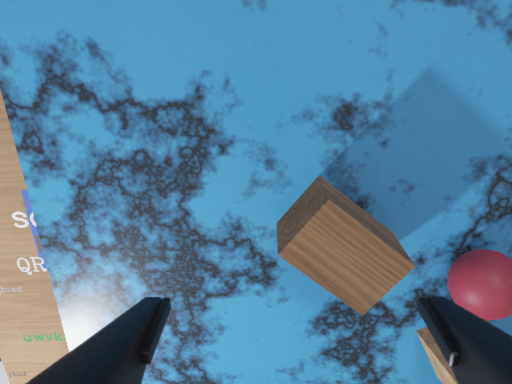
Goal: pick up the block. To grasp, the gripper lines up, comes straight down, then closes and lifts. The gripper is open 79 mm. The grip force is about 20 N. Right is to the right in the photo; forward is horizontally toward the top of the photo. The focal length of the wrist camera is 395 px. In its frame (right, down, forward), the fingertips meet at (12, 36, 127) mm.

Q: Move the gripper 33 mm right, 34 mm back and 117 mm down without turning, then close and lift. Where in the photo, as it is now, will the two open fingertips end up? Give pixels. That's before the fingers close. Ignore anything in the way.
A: (271, 236) and (398, 235)

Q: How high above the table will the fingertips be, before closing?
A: 9 mm

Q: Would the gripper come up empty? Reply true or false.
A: false

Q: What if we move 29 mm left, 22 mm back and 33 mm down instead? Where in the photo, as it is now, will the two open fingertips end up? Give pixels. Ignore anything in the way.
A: (126, 297) and (312, 296)

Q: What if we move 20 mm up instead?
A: (154, 346) and (442, 347)

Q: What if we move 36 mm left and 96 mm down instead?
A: (147, 196) and (289, 194)

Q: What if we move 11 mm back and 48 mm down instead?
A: (197, 259) and (375, 258)

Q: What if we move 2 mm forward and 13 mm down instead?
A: (179, 275) and (404, 275)
